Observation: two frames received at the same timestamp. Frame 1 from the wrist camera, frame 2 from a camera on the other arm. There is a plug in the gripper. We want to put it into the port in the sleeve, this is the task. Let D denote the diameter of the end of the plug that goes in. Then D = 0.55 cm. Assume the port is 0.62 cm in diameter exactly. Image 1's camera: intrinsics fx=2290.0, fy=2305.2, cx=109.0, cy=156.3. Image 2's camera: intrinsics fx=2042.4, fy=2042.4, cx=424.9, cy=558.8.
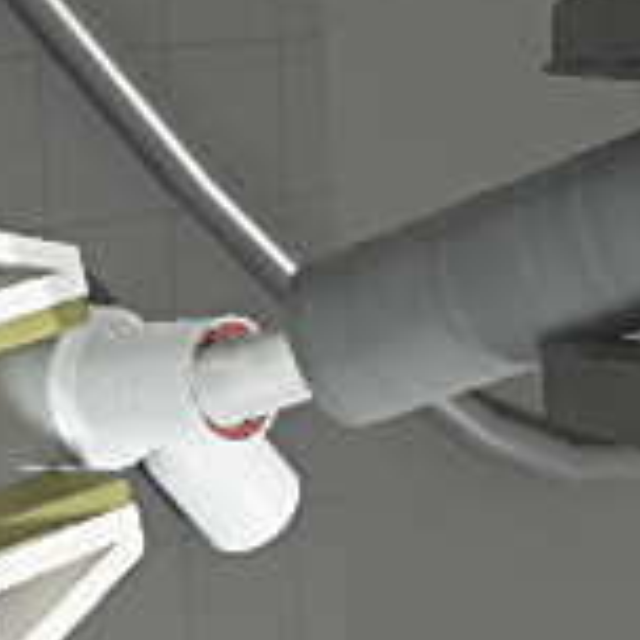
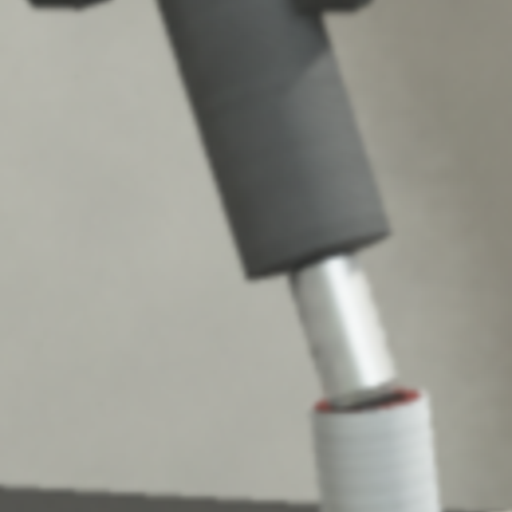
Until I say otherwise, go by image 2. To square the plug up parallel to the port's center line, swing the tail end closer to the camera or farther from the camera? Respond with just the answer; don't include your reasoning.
closer

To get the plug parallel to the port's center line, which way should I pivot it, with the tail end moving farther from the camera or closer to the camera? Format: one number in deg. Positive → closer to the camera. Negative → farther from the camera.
13

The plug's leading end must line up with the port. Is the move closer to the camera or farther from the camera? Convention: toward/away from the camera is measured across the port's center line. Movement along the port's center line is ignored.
farther

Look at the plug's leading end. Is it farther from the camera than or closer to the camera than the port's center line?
closer

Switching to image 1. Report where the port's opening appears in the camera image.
[234, 380]

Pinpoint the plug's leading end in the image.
[207, 390]

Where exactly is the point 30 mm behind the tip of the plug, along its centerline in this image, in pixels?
[585, 251]

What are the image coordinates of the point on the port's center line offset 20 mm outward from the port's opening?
[456, 369]

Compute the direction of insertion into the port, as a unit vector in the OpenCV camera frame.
[-0.66, 0.11, 0.74]

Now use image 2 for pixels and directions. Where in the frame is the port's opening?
[367, 401]

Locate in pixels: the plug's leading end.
[365, 400]

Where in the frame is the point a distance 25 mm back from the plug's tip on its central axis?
[259, 72]

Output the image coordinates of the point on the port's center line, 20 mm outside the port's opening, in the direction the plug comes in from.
[337, 131]

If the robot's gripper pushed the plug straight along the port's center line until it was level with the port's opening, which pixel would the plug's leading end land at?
[366, 410]

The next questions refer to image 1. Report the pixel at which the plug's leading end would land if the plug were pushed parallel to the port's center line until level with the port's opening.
[200, 391]
